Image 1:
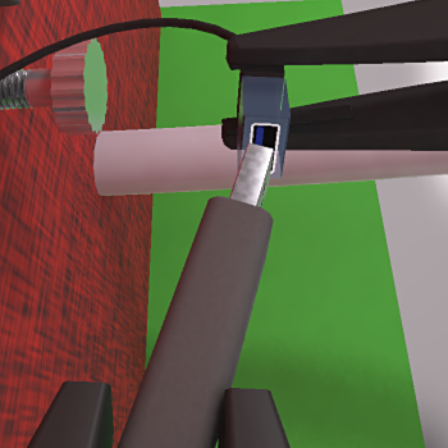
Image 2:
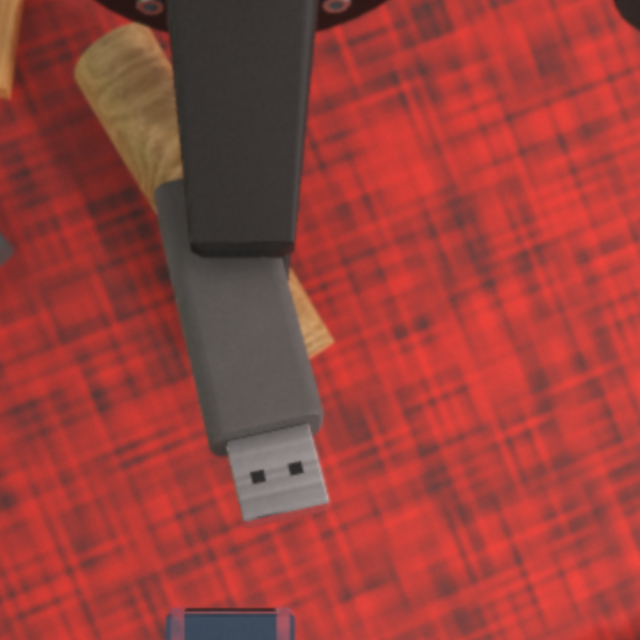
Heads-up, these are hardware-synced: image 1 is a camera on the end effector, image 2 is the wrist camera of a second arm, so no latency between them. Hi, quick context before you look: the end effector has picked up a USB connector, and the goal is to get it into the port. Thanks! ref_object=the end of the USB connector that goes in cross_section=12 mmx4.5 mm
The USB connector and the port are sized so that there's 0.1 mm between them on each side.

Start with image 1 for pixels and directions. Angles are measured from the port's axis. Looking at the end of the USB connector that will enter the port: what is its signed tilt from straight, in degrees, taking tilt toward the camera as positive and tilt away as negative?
11°

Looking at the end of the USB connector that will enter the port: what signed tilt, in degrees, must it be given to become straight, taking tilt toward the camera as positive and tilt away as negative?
-11°

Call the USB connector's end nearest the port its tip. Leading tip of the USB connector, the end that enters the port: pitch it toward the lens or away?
Away

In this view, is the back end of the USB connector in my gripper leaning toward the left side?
Yes

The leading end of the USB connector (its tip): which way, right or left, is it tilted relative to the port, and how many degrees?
Right, 17°

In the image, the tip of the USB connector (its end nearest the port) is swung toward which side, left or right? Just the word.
right

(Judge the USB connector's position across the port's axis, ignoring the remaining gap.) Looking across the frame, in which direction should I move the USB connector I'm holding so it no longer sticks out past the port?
To the right.

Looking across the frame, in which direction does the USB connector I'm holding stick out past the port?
To the left.

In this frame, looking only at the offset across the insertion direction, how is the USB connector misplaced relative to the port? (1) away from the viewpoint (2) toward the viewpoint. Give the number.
2

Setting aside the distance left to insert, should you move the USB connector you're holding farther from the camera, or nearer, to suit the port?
Farther
